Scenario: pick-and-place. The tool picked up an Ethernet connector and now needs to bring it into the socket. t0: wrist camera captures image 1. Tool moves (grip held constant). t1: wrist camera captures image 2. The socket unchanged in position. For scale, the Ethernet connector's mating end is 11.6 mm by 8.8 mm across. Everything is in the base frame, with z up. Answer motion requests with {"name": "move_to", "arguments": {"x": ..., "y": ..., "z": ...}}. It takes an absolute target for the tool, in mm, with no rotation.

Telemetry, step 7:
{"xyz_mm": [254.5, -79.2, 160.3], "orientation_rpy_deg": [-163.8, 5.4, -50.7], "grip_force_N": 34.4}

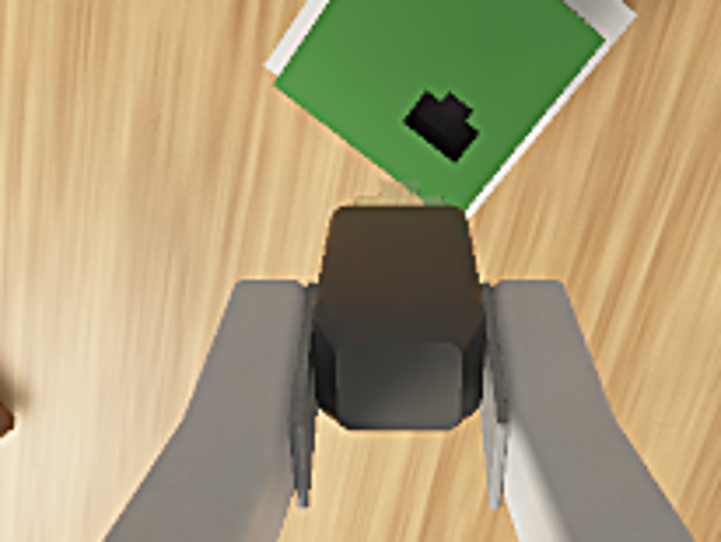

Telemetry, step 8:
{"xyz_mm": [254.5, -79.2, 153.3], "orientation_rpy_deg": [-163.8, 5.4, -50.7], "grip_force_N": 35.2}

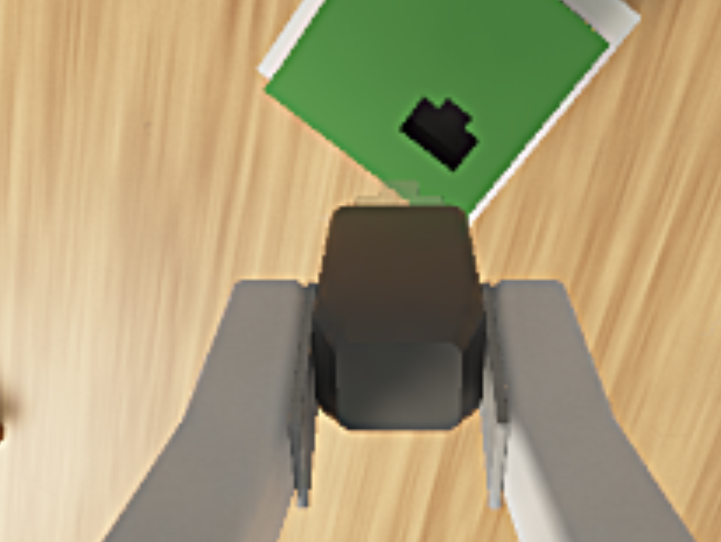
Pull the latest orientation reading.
[-163.8, 5.4, -50.7]

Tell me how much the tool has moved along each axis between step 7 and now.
[0.0, 0.0, -7.0]
